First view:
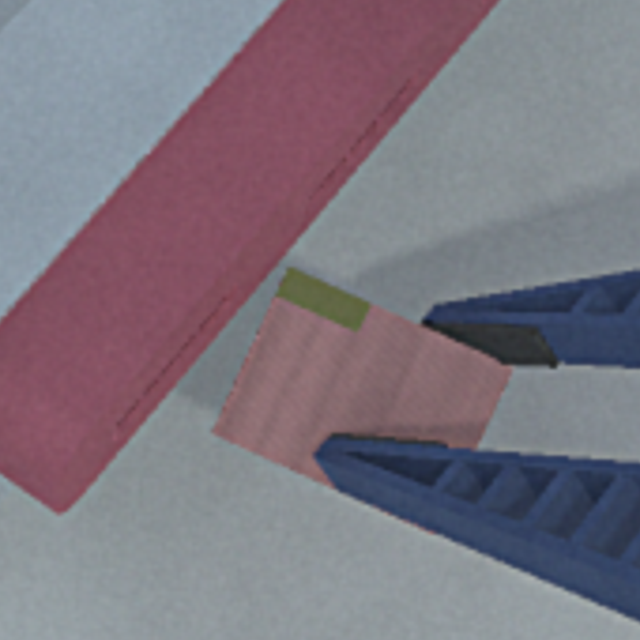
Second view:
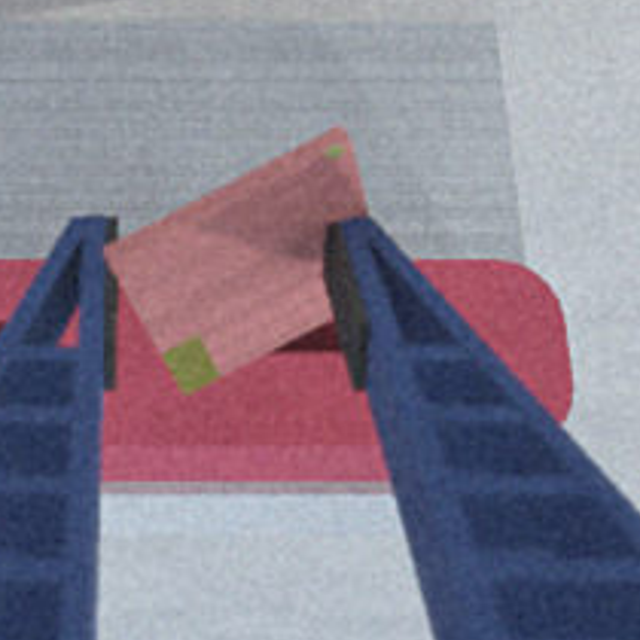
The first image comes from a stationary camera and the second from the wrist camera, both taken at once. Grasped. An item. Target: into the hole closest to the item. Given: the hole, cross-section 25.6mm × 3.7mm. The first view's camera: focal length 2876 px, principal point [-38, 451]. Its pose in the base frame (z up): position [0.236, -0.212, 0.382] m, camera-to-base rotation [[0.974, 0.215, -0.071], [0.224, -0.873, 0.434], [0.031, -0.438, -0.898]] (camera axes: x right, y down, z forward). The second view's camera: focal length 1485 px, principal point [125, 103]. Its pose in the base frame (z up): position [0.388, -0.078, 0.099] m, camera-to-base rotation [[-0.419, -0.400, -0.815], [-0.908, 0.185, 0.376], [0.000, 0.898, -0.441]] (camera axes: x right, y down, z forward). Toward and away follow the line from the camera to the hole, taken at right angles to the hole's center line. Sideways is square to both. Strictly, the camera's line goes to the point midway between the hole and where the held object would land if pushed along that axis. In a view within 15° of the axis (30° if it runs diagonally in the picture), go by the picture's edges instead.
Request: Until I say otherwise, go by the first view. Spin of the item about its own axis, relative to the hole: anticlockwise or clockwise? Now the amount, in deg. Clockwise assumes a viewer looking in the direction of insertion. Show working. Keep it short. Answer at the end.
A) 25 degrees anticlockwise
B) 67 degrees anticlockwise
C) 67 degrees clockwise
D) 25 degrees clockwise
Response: Across its leading end, its midline runs from [211, 433] to [288, 266]
Matched to the hole, that would run from [215, 424] to [282, 276]
So it's rolled about 25° anticlockwise
So: A

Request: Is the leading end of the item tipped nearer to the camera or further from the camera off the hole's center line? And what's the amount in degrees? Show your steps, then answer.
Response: If it were straight, the item would be seen about 79° from end-on
It's seen about 91° from end-on
Its rear end leans 91 - 79 = 12° further from the camera, so its leading end points nearer to the camera
So: 12 degrees nearer

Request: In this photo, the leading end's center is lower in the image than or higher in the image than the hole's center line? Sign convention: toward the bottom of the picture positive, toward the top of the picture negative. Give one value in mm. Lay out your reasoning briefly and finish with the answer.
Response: Leading end at [249, 349], hole at [176, 361]
Gap along the axis ≈ 7.0 mm
Pushed straight in, it lands at [206, 320]
Its miss has a component of 50.2 px toward the top of the picture
Scale that way ≈ 7.65 px/mm
Offset = 50.2 / 7.65 = 6.6 mm
So: -6.6

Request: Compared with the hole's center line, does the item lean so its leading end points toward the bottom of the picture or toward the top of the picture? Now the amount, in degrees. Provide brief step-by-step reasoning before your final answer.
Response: Leading end at [249, 349]
30 mm back along its center line: [460, 445]
If it were straight, that would be at [440, 479]
The difference has a component of 39.3 px toward the top of the picture
At about 7.79 px/mm, that's 39.3 / 7.79 = 5.0 mm
Its rear end leans asin(5.0 / 30) = 10° that way, so its leading end points toward the bottom of the picture
So: 10 degrees down

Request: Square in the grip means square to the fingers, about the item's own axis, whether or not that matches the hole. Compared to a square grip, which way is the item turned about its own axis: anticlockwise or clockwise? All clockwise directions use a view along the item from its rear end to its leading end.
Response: anticlockwise
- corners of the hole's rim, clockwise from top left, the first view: [234, 287], [231, 301], [117, 435], [120, 423]
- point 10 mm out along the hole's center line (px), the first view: [239, 403]
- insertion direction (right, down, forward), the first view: [-0.79, -0.56, 0.25]
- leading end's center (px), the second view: [281, 335]
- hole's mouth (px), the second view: [330, 334]
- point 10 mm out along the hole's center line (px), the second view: [342, 305]
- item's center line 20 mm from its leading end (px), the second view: [249, 253]
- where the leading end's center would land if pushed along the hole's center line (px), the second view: [275, 354]
